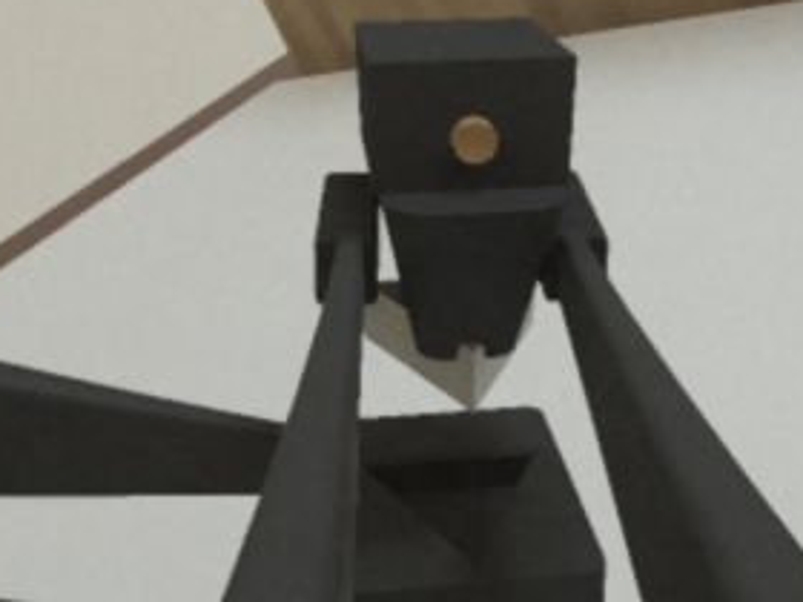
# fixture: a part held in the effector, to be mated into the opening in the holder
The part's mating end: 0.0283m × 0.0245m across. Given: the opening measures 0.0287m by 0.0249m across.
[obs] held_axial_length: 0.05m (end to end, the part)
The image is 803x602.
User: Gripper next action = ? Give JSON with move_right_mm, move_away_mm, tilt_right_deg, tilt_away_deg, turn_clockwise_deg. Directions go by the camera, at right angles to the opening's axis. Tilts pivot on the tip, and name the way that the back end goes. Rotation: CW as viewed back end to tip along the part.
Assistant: {"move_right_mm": 0.0, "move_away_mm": 0.0, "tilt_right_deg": 0, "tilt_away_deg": 0, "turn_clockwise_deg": 0}
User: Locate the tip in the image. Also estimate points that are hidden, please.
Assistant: (456, 357)
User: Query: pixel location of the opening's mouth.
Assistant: (456, 486)
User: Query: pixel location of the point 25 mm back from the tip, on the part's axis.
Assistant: (456, 203)
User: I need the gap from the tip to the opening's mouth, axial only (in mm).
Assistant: 22 mm
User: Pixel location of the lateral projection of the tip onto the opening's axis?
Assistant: (456, 357)
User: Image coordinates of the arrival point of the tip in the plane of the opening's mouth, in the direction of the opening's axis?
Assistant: (456, 486)
